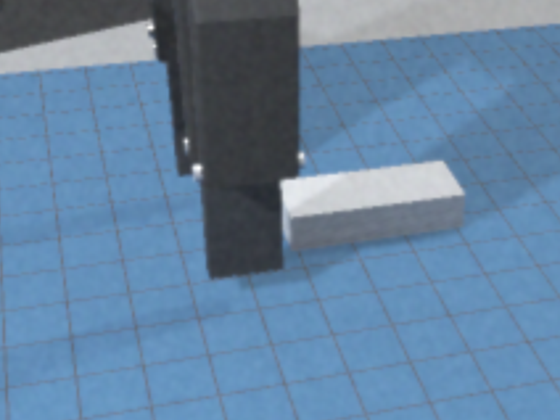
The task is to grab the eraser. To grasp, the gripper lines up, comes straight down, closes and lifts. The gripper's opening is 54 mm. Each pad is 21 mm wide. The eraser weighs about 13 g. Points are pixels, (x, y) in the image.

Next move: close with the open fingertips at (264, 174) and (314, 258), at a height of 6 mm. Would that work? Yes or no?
Yes
